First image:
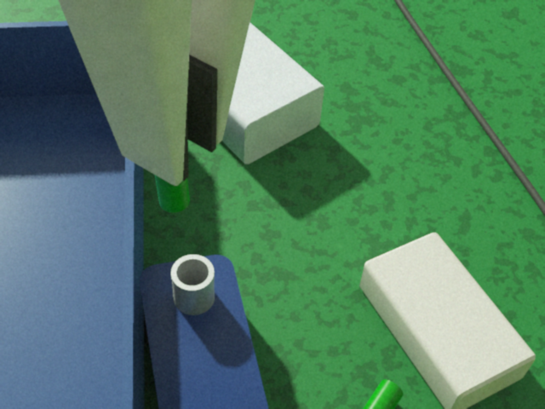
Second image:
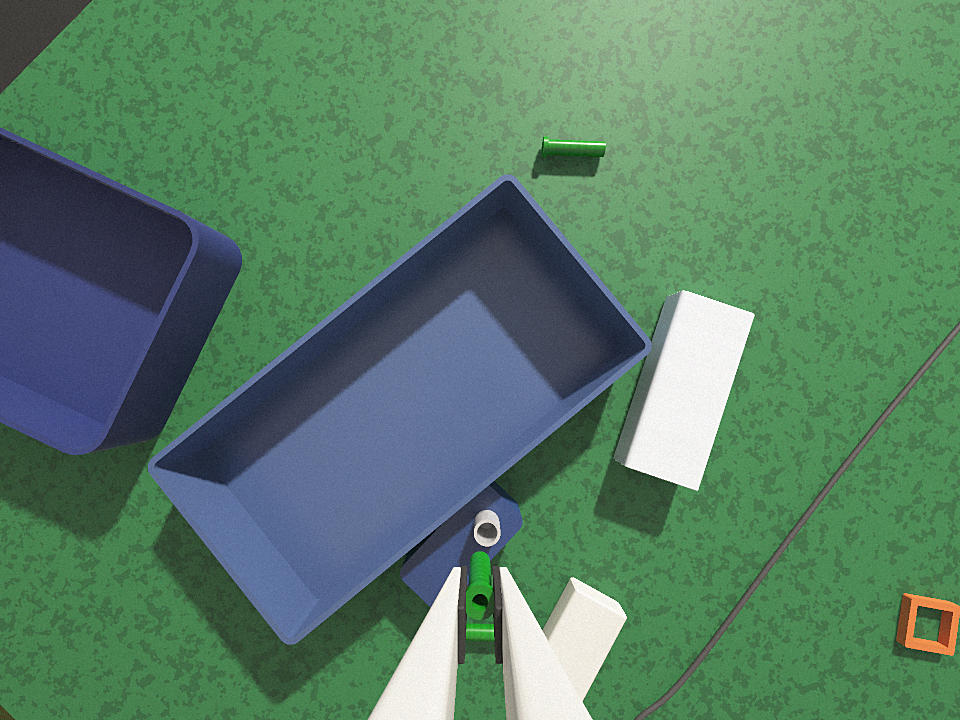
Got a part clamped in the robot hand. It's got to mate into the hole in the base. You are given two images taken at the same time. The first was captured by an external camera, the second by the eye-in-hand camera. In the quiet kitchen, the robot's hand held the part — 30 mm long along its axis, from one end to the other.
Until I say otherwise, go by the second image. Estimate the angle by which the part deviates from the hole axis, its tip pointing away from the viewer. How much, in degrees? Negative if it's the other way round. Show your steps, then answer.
Tip at (479, 561)
20 mm back along its center line: (480, 587)
If it were straight, that would be at (480, 590)
The difference has a component of 3.5 px toward the viewer
At about 3.43 px/mm, that's 3.5 / 3.43 = 1.0 mm
Its back end leans asin(1.0 / 20) = 3° that way, so its tip points away from the viewer
Final answer: 3

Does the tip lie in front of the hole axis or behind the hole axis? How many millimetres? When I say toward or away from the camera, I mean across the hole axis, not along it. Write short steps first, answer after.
The second image: tip at (479, 561), hole at (487, 532)
The first image: tip at (174, 201), hole at (192, 272)
Let g be the gap along the axis, d the offset away from the second image's camera, and s the offset to the right in the second image
s ≈ -2.9 mm
In the second image it looks 9.0 mm out along the axis: 0.34 g + 0.94 d + 0.02 s = 9.0
In the first image it looks 16.3 mm out along the axis: 0.55 g - 0.52 d + 0.65 s = 16.3
Solving: g = 31.4 mm, d = -1.7 mm
Final answer: in front, 1.7 mm

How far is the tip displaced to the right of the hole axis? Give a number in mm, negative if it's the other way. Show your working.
Tip at (479, 561), hole at (487, 532)
Gap along the axis ≈ 31.3 mm
Pushed straight in, it lands at (479, 529)
Its miss has a component of 7.1 px to the left
Scale that way ≈ 2.43 px/mm
Offset = 7.1 / 2.43 = 2.9 mm
Final answer: -2.9
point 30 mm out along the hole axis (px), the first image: (188, 199)
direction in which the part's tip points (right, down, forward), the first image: [-0.01, 0.65, 0.76]
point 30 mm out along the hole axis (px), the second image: (488, 564)
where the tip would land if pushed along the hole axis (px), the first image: (180, 277)
